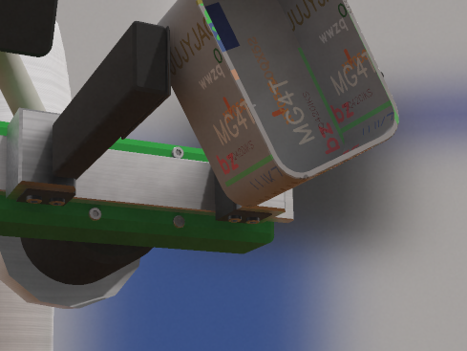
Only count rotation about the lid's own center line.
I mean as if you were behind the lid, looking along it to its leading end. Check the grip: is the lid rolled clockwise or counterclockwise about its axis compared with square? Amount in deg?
clockwise, 28.2°
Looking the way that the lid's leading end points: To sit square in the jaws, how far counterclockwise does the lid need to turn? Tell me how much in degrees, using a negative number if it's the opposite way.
28.2
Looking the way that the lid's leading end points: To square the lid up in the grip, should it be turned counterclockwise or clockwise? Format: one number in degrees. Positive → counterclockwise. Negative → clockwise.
28.2
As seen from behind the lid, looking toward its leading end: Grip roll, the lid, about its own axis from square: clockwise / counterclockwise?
clockwise
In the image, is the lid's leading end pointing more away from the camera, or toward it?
toward
